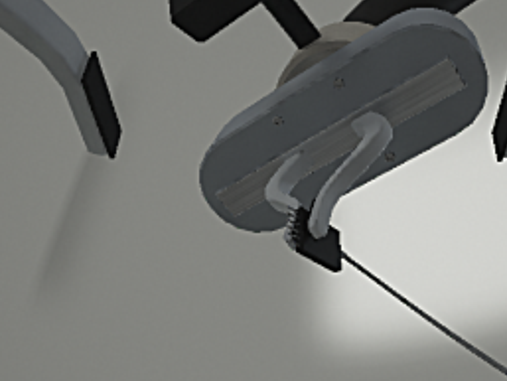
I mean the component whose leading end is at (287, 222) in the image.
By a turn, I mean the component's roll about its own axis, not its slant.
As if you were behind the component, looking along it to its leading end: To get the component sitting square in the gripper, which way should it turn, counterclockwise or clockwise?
clockwise
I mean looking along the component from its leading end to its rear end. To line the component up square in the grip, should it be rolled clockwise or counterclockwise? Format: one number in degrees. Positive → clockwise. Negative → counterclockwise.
-10
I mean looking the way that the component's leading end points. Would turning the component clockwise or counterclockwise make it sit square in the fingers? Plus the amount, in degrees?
10 deg clockwise
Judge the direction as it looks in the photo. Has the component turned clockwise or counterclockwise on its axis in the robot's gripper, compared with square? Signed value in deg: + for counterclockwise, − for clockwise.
-10
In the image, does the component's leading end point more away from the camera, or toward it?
toward
